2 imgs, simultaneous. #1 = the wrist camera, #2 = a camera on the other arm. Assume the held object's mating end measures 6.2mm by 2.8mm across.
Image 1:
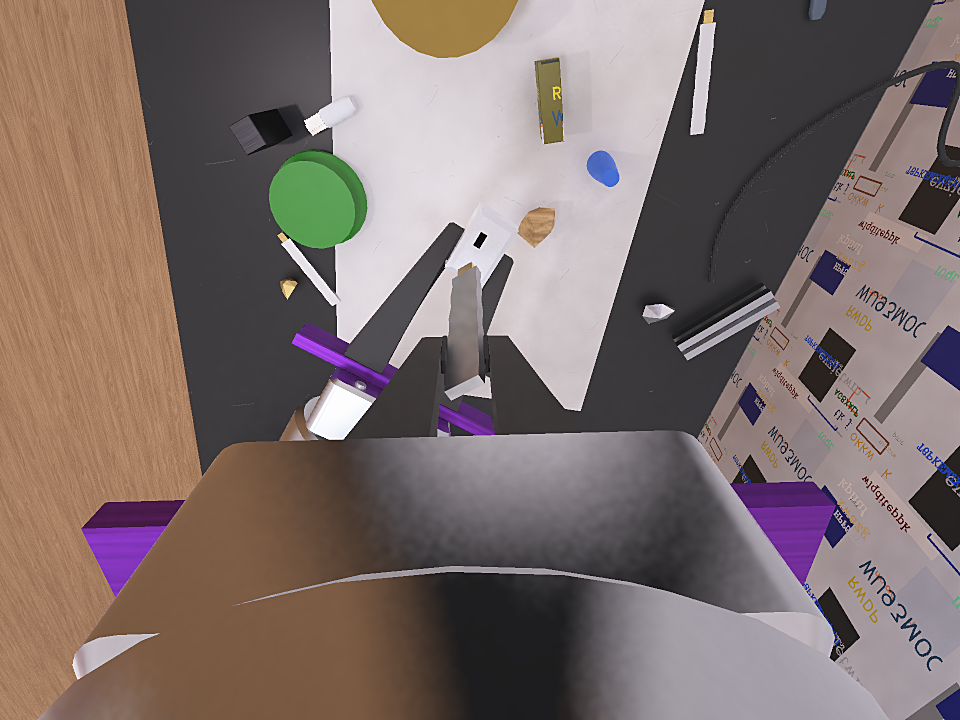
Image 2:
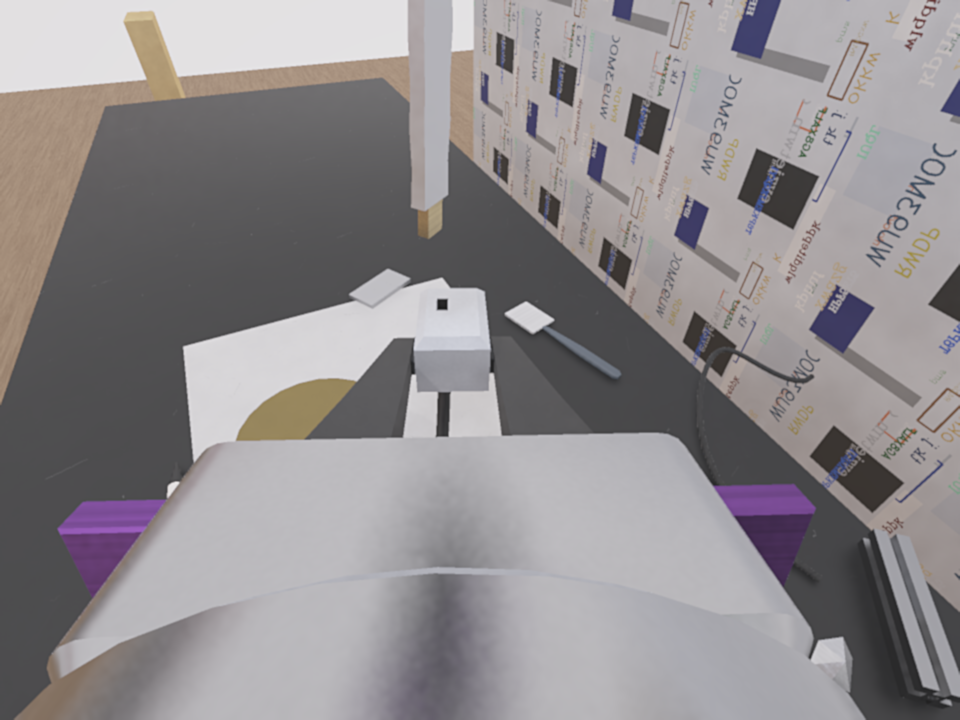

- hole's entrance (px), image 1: (480, 240)
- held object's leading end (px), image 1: (466, 268)
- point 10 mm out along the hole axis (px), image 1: (480, 245)
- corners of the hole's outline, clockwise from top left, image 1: (481, 231), (487, 235), (479, 249), (472, 245)
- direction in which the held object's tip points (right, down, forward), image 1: [-0.02, -0.53, 0.85]
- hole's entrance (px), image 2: (442, 304)
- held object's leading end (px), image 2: (430, 232)
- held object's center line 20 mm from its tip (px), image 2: (430, 144)
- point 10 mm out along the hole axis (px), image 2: (441, 271)
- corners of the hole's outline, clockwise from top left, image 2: (436, 298), (448, 298), (448, 310), (436, 310)
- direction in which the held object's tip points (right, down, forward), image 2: [-0.07, 0.75, 0.66]
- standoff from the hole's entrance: 24 mm
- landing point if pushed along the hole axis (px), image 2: (434, 318)
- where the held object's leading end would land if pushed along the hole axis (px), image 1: (466, 253)

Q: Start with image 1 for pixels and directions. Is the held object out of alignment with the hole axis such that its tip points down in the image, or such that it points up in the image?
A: up

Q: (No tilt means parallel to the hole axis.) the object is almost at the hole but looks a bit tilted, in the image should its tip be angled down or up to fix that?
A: its tip should be angled down.

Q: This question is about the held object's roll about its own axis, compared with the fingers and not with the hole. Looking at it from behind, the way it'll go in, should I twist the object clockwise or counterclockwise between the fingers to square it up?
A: clockwise

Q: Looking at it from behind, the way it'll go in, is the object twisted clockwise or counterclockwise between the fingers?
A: counterclockwise

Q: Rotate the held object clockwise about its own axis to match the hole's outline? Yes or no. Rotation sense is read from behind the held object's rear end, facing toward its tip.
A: no

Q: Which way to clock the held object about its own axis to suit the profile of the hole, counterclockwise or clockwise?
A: counterclockwise

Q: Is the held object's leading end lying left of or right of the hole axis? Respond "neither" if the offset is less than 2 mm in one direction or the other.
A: left

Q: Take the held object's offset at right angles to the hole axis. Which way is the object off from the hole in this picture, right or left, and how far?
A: Left, 6 mm

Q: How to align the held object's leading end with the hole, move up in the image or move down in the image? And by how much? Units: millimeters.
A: 5 mm up

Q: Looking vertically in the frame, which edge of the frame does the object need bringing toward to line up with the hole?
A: The top edge

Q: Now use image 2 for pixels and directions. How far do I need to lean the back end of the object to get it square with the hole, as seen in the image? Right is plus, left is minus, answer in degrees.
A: -3°

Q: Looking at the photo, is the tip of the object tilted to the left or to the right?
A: To the left.
